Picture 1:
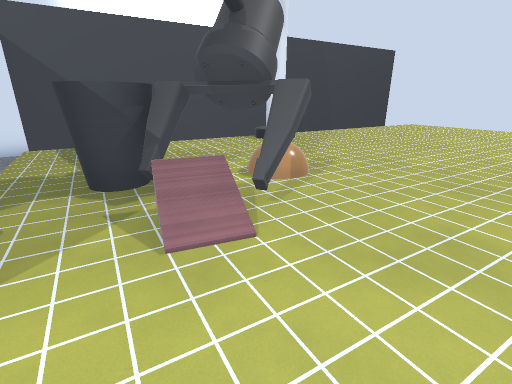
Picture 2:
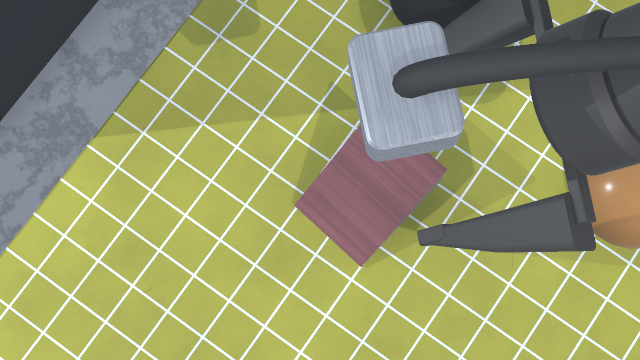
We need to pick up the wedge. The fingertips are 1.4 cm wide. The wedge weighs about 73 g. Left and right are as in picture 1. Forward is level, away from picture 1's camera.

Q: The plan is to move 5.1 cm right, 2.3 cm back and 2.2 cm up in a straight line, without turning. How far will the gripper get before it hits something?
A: About 2.8 cm
